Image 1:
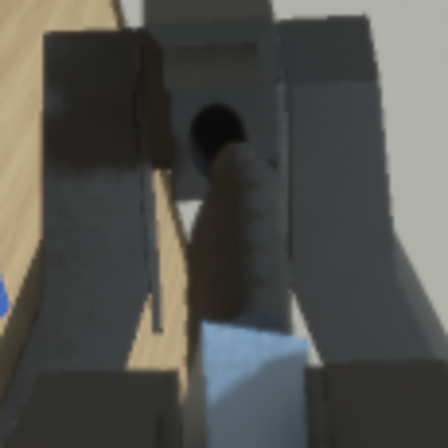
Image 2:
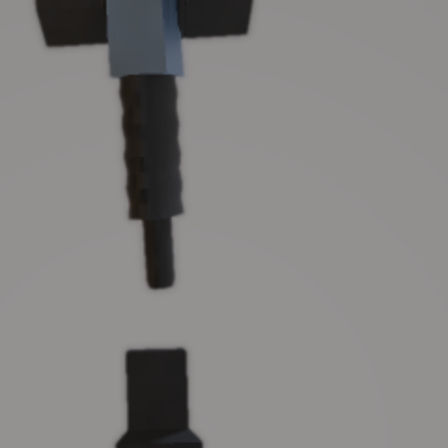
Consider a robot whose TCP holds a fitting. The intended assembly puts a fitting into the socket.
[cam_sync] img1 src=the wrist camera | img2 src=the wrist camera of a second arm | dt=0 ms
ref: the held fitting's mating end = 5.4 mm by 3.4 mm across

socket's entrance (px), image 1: (217, 144)
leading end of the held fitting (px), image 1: (232, 169)
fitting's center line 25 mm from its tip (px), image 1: (240, 402)
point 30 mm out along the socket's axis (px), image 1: (235, 319)
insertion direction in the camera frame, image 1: [-0.03, -0.42, 0.91]
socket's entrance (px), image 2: (156, 349)
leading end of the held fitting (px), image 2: (161, 286)
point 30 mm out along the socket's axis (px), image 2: (148, 94)
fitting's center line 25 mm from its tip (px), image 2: (147, 65)
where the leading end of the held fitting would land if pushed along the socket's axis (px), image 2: (163, 349)
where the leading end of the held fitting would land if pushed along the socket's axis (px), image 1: (228, 131)

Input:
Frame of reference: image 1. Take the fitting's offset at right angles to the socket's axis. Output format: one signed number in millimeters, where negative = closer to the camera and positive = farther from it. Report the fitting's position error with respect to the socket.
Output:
-0.9

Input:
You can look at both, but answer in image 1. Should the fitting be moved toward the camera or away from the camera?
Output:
away from the camera

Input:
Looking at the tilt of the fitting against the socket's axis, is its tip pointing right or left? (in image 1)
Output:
right

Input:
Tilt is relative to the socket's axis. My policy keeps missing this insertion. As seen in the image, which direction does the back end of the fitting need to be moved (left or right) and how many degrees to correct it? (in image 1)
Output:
Right, 3 degrees

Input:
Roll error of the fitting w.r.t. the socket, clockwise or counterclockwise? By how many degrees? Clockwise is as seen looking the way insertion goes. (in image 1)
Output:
clockwise, 14 degrees

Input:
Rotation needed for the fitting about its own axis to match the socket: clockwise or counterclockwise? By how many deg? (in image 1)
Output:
counterclockwise, 14 degrees

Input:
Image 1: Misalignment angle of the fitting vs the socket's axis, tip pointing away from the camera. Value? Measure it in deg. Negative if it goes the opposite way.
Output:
-13

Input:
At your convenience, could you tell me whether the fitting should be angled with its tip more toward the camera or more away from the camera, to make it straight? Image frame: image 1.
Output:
Away
